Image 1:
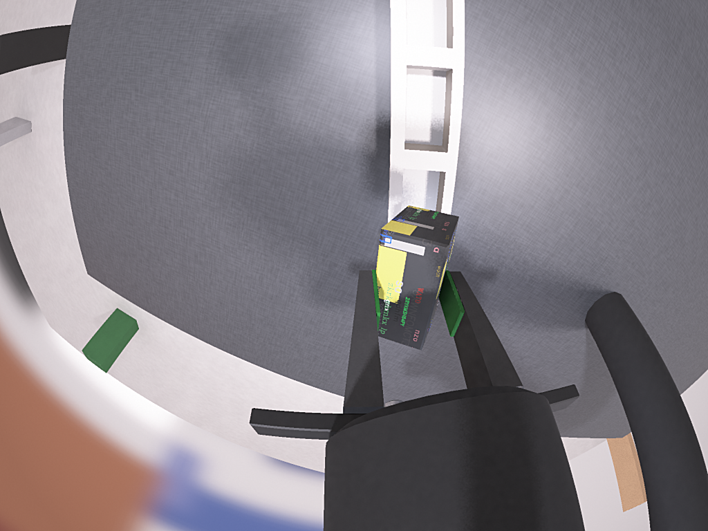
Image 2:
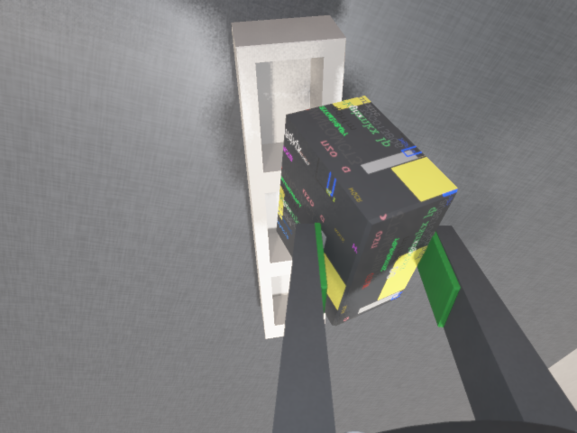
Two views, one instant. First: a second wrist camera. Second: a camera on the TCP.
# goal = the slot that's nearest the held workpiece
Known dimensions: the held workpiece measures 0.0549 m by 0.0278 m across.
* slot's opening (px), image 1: (421, 208)
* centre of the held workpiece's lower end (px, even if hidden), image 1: (425, 256)
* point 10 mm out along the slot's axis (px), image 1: (422, 214)
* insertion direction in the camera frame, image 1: [0.14, -0.57, 0.81]
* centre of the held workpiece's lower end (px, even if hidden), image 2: (314, 169)
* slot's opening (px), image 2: (290, 120)
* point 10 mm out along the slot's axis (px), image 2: (294, 131)
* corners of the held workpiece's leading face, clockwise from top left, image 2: (287, 114), (360, 97), (334, 208), (277, 227)
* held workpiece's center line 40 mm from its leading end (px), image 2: (377, 254)
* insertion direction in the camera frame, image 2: [-0.17, -0.67, 0.72]
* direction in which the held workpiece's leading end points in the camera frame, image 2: [-0.44, -0.70, 0.56]
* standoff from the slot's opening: 49.4 mm
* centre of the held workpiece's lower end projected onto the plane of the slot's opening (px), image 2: (290, 102)
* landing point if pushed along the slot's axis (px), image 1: (420, 219)
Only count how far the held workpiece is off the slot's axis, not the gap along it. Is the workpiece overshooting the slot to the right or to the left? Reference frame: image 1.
left
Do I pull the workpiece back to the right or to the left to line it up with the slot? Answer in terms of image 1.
right
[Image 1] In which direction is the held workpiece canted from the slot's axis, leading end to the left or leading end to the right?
right
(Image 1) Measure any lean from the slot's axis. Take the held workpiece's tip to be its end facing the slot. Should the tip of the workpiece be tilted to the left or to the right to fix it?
The tip should be tilted to the left.
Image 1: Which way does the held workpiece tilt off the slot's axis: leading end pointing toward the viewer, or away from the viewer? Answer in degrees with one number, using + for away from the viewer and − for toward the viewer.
12
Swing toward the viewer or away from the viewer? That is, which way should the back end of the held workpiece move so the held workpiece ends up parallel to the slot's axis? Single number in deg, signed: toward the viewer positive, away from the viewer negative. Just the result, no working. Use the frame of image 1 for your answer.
-12
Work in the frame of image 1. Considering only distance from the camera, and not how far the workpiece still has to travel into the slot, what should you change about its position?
Move it closer to the camera
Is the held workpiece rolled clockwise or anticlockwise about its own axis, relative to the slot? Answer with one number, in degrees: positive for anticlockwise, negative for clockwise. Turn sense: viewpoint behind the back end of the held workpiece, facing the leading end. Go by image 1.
-3
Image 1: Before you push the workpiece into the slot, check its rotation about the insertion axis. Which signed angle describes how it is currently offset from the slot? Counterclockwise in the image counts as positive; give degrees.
-3°
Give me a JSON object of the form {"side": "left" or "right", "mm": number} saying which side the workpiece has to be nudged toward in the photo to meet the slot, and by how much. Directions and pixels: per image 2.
{"side": "left", "mm": 2.6}
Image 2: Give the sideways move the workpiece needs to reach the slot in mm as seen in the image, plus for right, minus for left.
-2.6 mm
